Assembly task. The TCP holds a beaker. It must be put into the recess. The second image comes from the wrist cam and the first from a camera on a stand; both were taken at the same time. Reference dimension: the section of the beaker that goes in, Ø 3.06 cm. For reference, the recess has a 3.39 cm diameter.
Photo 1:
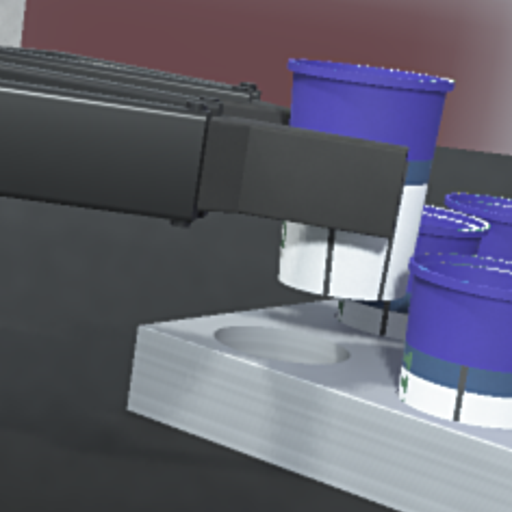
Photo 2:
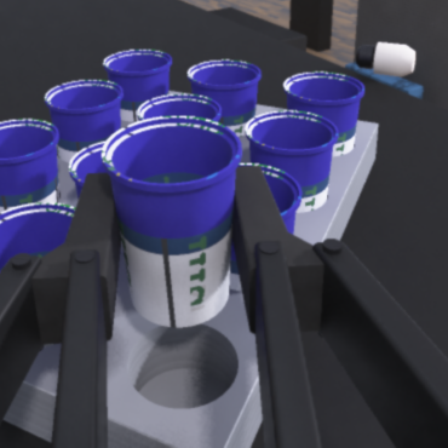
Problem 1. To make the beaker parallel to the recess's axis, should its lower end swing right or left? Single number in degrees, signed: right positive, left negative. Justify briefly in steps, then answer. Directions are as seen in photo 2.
Lower end at (179, 290)
50 mm back along its center line: (171, 150)
If it were straight, that would be at (173, 147)
The difference has a component of 1.7 px left
At about 3.57 px/mm, that's 1.7 / 3.57 = 0.5 mm
Its back end leans asin(0.5 / 50) = 1° that way, so its lower end points right
Answer: -1
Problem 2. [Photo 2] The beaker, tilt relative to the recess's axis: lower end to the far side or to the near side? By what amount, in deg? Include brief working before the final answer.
If it were straight, the beaker would be seen about 50° from end-on
It's seen about 48° from end-on
Its back end leans 50 - 48 = 2° to the near side, so its lower end points to the far side
Answer: 2° to the far side
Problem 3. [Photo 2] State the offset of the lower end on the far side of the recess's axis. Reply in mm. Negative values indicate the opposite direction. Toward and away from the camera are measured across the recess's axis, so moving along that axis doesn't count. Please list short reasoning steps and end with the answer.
Photo 2: lower end at (179, 290), recess at (182, 361)
Photo 1: lower end at (342, 285), recess at (282, 344)
Let g be the gap along the axis, d the offset away from photo 2's camera, and s the offset to the right in photo 2
s ≈ 0.1 mm
In photo 2 it looks 20.4 mm out along the axis: 0.7 g + 0.72 d = 20.4
In photo 1 it looks 16.2 mm out along the axis: 0.97 g - 0.02 d - 0.23 s = 16.2
Solving: g = 17.0 mm, d = 11.8 mm
Answer: +11.8
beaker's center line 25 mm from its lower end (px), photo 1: (356, 182)
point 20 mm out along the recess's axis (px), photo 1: (295, 264)
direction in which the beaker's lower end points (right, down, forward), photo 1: [-0.12, 0.95, 0.27]
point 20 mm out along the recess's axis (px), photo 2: (180, 309)
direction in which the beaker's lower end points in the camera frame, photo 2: [0.05, 0.91, 0.41]
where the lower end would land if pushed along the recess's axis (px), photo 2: (181, 332)
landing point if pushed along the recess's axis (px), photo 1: (330, 353)
